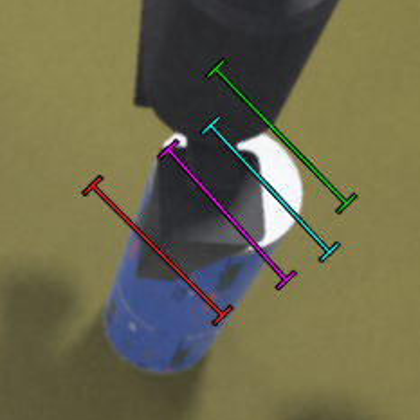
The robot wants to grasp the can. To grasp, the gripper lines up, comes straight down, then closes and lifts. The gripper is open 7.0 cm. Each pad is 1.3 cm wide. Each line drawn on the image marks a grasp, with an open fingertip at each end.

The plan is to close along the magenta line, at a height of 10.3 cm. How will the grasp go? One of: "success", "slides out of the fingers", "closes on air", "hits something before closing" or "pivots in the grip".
success
